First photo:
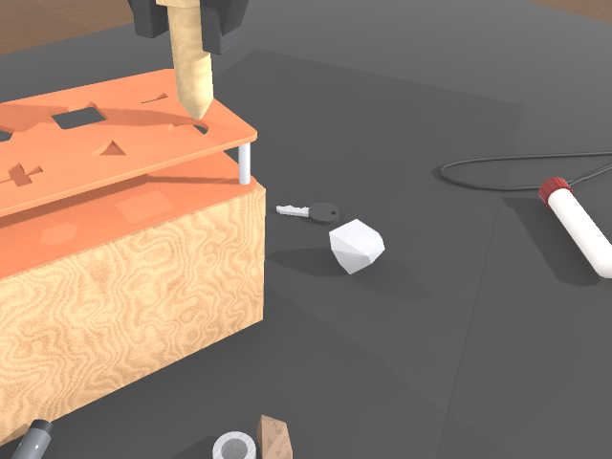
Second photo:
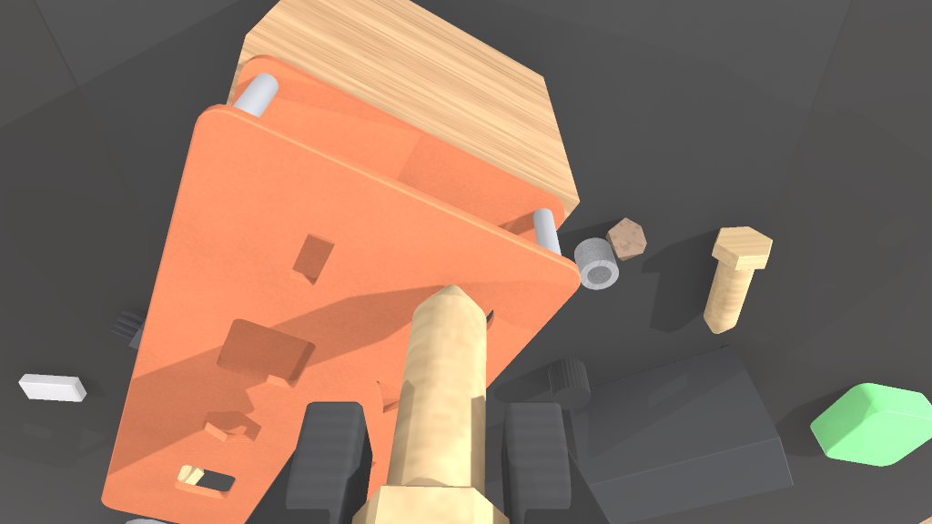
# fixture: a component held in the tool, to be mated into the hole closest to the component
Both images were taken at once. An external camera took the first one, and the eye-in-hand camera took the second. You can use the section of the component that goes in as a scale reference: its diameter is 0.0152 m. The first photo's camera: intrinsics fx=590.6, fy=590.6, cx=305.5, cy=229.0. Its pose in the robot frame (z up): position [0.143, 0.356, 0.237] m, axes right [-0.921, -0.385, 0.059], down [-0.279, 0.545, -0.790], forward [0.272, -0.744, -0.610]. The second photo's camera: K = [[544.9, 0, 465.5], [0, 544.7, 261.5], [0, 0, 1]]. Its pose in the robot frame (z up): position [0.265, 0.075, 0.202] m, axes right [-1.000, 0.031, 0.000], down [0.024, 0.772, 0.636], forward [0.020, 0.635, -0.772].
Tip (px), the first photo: x=197, y=117
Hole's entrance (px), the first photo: x=188, y=128
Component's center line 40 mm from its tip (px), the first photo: x=188, y=25
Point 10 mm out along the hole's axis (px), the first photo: x=186, y=107
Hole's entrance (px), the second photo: x=456, y=316
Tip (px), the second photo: x=452, y=291
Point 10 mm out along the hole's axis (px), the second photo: x=456, y=349
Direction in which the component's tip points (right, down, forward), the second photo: [0.04, -0.64, 0.77]
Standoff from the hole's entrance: 1.3 mm
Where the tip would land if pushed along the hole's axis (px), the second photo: x=452, y=287
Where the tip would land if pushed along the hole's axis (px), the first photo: x=197, y=120

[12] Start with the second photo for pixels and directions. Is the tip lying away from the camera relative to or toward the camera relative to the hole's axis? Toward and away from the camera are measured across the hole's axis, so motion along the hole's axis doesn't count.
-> Toward

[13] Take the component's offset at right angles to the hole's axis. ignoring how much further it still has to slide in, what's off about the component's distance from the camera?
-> it's too close

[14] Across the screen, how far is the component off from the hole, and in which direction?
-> 1.2 mm to the left

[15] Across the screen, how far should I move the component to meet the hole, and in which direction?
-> 1.2 mm to the right

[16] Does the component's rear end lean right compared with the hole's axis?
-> No

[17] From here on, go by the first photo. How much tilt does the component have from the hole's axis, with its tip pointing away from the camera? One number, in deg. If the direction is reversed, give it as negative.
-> -1
